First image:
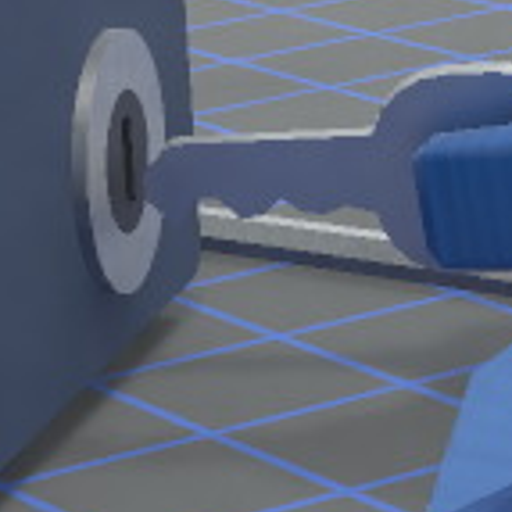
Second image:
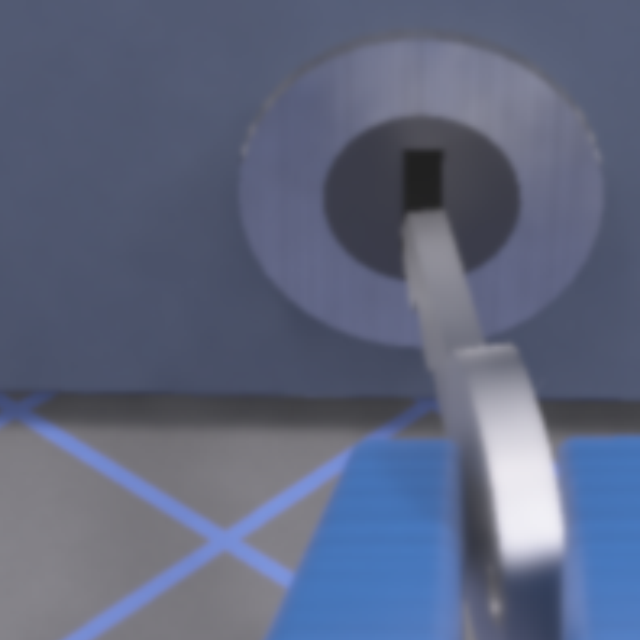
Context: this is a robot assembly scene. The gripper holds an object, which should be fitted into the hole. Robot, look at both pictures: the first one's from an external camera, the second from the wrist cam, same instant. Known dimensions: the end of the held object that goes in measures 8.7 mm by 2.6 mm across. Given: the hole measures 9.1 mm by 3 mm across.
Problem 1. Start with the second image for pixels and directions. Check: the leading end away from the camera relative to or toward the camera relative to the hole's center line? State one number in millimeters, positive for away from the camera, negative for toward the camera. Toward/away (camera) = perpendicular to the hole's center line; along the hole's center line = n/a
+2.3
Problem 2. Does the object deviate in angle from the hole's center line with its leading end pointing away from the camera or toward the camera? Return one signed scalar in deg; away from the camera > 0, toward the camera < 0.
+0.8
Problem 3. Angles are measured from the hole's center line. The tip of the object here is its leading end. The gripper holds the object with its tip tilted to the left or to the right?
The tip is tilted to the left.
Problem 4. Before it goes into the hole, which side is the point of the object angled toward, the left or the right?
It's angled toward the left.
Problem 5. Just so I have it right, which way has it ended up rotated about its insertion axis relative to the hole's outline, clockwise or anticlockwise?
Anticlockwise
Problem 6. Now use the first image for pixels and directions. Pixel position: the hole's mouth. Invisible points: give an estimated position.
(127, 161)
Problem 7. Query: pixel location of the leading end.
(146, 183)
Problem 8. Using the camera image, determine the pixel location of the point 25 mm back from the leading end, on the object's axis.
(392, 172)
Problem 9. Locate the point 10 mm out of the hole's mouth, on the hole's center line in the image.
(222, 161)
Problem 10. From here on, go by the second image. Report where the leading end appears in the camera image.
(421, 240)
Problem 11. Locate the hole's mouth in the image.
(422, 200)
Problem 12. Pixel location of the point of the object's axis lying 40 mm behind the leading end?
(523, 593)
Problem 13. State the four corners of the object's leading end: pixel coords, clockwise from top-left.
(402, 227), (438, 223), (439, 253), (404, 257)
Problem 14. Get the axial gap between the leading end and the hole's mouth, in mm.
1.8 mm
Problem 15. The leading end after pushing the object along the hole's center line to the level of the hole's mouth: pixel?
(421, 227)
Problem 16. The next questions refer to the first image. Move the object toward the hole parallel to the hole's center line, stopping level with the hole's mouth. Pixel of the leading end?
(129, 183)
